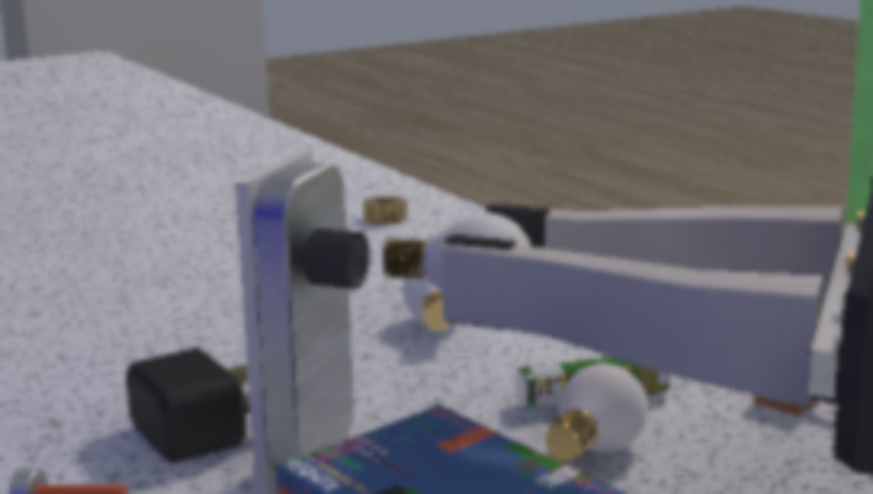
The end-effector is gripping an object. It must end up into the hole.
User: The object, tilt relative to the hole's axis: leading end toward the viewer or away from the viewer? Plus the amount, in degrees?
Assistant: 9° toward
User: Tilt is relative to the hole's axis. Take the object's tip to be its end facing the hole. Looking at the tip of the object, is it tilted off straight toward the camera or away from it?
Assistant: Toward
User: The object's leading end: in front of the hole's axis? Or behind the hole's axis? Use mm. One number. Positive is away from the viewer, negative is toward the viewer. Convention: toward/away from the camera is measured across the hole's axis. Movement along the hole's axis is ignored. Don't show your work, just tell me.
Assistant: 3.0
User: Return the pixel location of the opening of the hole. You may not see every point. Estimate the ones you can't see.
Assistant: (358, 260)
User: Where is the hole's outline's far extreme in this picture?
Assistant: (367, 261)
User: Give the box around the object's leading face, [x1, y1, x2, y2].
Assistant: [381, 236, 391, 278]
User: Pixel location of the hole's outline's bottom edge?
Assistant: (355, 284)
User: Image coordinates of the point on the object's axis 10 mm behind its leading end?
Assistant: (421, 259)
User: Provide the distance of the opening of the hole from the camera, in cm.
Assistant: 34.8 cm
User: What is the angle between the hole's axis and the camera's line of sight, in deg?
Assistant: 66
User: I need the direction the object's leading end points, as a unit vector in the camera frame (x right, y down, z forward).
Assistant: [-0.98, -0.04, 0.21]
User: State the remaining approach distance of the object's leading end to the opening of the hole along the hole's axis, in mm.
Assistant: 6.8 mm
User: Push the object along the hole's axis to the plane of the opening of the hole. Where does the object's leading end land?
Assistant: (363, 255)
